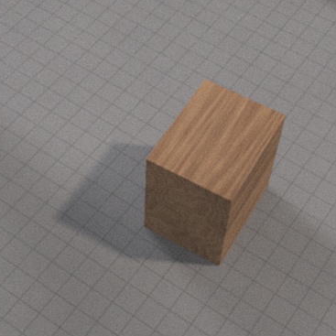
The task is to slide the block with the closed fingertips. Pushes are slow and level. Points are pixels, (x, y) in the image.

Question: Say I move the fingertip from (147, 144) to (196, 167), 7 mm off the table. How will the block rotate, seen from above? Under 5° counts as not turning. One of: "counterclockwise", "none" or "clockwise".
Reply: clockwise
